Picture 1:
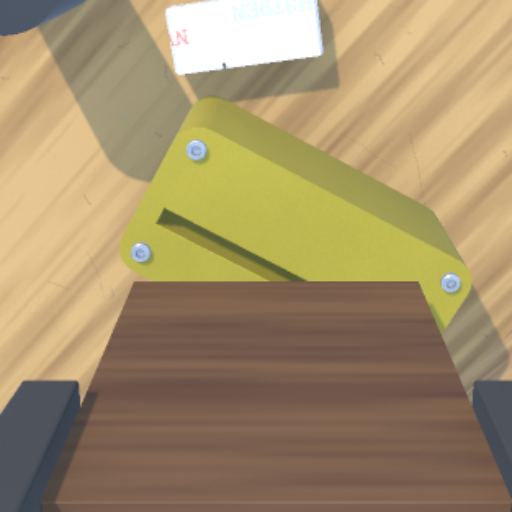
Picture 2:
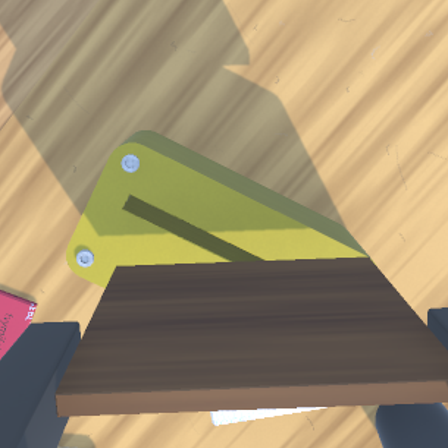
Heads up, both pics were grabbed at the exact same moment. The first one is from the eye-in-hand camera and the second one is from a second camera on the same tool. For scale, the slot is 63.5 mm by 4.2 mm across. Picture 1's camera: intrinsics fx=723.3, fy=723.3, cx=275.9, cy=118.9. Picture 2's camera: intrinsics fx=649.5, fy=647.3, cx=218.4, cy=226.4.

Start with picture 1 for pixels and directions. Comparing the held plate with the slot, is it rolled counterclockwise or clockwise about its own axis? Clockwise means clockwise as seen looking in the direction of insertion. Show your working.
Across its leading end, its midline runs from (134, 289) to (417, 289)
Matched to the slot, that would run from (149, 225) to (397, 350)
So it's rolled about 29° counterclockwise
=> Counterclockwise
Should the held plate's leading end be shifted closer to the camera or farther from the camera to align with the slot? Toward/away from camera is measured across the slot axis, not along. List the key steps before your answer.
Picture 1: leading end at (276, 289), slot at (281, 278)
Picture 2: leading end at (242, 268), slot at (236, 255)
Let g be the gap along the axis, d the offset away from picture 1's camera, and s the offset to the right in picture 1
s ≈ -1.3 mm
In picture 1 it looks 2.4 mm out along the axis: 0.43 g + 0.9 d + 0.01 s = 2.4
In picture 2 it looks 3.6 mm out along the axis: 0.28 g - 0.96 d - 0.09 s = 3.6
Solving: g = 8.2 mm, d = -1.2 mm
=> Farther
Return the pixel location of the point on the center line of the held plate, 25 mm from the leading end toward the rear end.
(276, 349)
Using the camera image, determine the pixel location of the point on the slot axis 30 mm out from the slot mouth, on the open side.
(282, 346)
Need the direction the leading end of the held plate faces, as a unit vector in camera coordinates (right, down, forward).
[0.00, -0.23, 0.97]
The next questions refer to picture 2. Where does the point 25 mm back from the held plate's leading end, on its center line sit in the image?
(248, 303)
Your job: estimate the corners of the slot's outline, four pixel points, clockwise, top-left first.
(129, 195), (345, 299), (337, 312), (122, 209)
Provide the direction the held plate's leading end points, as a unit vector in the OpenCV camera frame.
[-0.01, -0.24, 0.97]
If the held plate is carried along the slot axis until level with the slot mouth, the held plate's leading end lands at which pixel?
(241, 259)
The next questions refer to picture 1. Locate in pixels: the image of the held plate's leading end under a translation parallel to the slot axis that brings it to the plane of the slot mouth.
(276, 273)
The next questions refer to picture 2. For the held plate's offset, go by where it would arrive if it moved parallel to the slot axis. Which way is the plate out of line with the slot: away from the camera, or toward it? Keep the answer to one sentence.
It is out of line away from the camera.
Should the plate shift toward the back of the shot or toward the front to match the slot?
Toward the front
